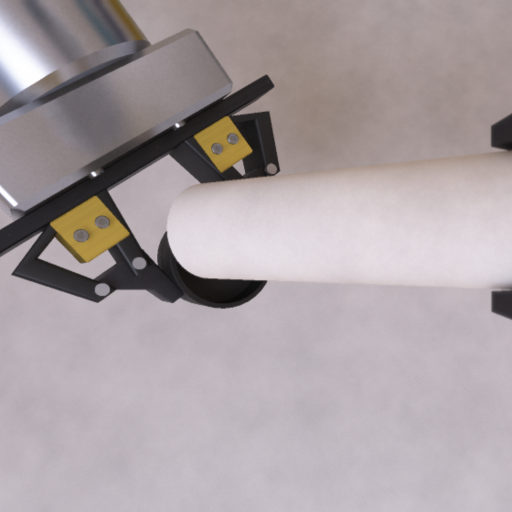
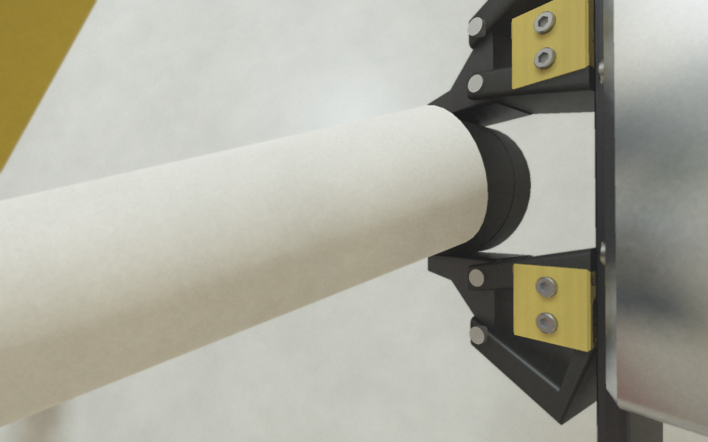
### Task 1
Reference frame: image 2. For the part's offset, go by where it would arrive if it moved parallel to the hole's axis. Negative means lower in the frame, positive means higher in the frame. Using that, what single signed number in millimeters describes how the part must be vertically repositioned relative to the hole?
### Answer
-3 mm

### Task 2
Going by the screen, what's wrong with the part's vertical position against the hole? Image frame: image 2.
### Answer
It's high

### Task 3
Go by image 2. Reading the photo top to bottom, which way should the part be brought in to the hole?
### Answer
Toward the bottom

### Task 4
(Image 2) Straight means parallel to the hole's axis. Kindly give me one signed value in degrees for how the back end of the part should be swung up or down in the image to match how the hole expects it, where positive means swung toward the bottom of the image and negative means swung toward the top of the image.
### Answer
-19°

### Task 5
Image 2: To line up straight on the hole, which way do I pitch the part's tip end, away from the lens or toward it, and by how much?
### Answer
Away from the lens, 12°

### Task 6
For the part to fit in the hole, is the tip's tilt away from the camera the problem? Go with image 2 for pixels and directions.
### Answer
No

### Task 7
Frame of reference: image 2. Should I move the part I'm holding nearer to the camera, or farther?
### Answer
I should move it farther.

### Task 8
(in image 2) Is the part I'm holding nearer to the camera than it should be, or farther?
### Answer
It's nearer than it should be.

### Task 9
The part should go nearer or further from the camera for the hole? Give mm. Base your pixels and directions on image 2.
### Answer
Further, 13 mm.
